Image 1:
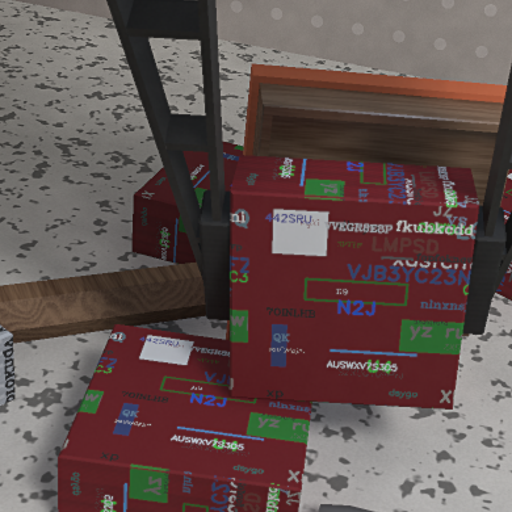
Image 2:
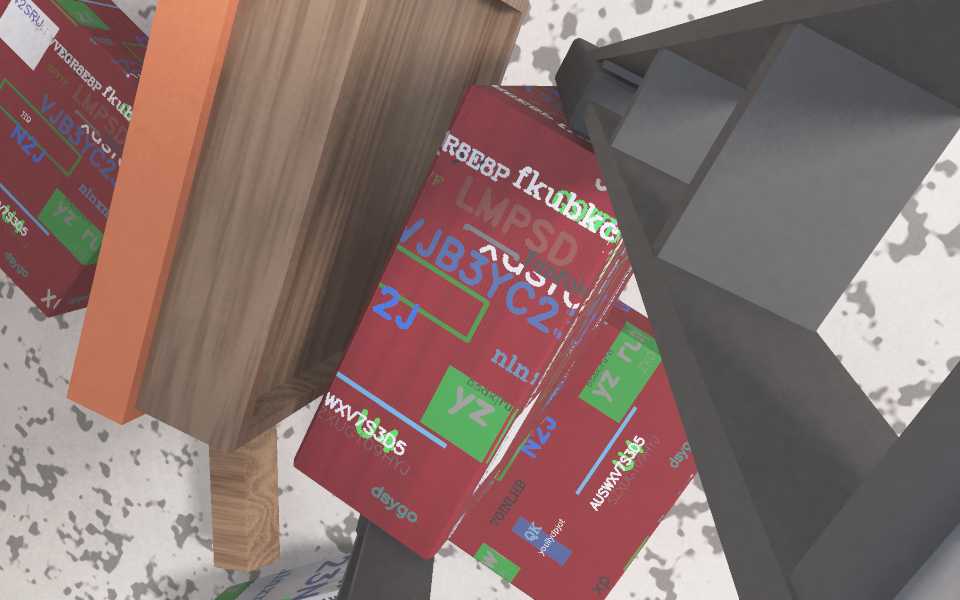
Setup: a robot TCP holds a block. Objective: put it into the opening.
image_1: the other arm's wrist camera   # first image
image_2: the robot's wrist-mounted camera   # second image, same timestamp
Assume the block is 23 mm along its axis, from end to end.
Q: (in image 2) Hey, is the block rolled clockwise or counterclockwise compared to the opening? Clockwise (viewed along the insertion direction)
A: counterclockwise
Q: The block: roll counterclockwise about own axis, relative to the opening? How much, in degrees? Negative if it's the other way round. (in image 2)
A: 4
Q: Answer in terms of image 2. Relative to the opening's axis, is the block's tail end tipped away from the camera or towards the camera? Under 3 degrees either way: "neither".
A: neither
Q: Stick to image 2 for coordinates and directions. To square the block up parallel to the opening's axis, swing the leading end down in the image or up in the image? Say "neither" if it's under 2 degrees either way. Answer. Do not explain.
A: down
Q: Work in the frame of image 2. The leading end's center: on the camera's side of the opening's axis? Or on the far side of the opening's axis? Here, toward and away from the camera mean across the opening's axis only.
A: far side
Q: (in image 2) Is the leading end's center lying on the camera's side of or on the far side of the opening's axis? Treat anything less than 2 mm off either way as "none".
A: far side
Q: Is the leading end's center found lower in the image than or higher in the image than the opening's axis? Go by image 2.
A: lower
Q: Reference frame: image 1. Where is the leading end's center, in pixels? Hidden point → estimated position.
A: (348, 263)
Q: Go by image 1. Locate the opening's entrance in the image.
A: (374, 230)
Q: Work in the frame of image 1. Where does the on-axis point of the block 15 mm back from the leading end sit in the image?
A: (347, 291)
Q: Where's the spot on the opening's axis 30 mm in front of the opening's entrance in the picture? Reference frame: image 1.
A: (393, 292)
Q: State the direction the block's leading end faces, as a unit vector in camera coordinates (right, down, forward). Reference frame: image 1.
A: [0.03, -0.49, 0.87]
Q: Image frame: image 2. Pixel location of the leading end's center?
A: (455, 252)
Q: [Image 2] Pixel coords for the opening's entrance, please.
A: (406, 188)
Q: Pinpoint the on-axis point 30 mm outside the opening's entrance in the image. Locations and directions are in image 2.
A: (601, 267)
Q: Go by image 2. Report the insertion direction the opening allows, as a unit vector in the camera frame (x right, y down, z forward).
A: [-0.90, -0.39, 0.19]
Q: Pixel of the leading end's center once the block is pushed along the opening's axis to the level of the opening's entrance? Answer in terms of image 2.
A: (403, 231)
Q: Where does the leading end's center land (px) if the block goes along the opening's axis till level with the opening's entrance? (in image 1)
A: (344, 246)
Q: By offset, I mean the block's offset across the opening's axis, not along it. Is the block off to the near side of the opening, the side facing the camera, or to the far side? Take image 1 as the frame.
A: far
